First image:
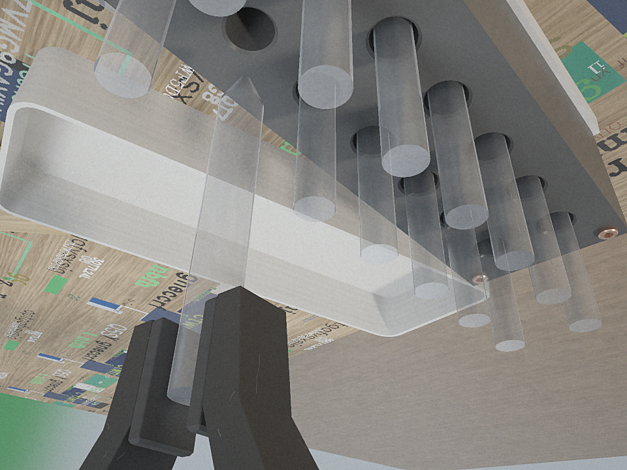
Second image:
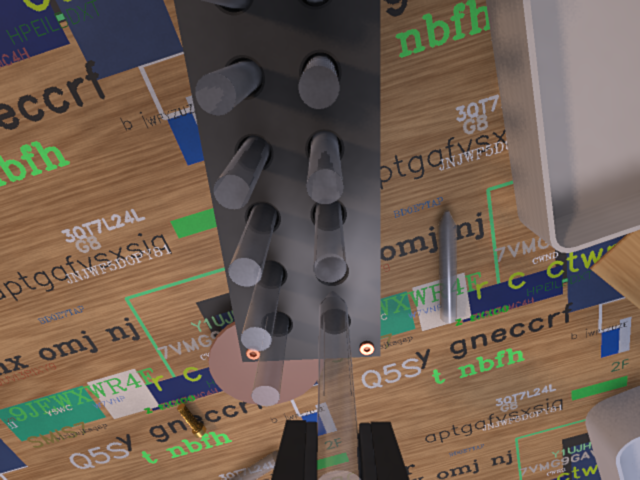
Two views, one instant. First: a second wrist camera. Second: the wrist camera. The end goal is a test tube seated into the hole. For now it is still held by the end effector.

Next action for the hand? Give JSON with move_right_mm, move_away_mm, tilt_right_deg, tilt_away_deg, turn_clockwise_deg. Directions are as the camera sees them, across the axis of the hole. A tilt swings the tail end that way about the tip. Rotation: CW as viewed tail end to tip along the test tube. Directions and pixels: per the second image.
{"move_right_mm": 0.0, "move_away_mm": 0.7, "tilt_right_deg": 0, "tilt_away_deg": 0, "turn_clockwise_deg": 0}
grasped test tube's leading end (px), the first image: (245, 80)
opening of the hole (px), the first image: (249, 32)
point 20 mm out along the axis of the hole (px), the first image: (240, 92)
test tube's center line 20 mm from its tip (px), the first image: (235, 151)
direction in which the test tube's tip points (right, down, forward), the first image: [0.02, -0.82, 0.57]
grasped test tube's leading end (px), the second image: (332, 293)
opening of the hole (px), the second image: (331, 271)
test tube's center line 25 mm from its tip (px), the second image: (334, 343)
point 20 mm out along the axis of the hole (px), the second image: (333, 303)
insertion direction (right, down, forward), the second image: [0.01, -0.45, 0.90]
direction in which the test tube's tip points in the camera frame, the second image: [0.01, -0.44, 0.90]
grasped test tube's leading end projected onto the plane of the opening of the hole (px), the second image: (331, 270)
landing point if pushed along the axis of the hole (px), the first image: (251, 34)
